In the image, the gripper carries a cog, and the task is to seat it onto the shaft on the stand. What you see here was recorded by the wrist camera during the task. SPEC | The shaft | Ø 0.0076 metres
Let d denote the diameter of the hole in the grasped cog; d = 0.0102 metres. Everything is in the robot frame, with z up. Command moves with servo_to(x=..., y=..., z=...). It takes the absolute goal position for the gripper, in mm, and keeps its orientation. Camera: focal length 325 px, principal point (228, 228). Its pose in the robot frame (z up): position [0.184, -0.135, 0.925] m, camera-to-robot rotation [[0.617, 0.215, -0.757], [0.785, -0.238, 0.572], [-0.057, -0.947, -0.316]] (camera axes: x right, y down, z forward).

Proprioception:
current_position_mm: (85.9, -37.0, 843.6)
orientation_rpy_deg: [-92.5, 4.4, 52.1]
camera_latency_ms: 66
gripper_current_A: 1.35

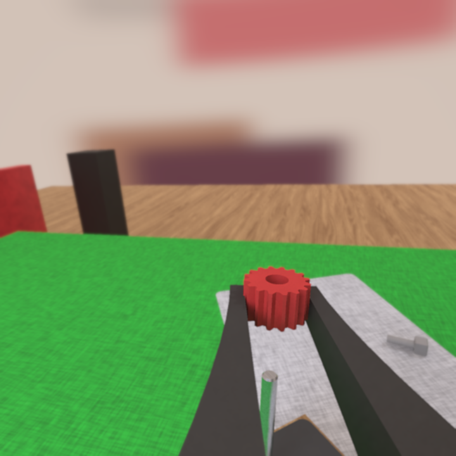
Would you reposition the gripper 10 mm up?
servo_to(x=85.9, y=-37.0, z=853.6)

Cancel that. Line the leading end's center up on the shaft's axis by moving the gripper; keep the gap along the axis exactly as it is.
servo_to(x=86.9, y=-38.6, z=843.7)

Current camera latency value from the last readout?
66 ms
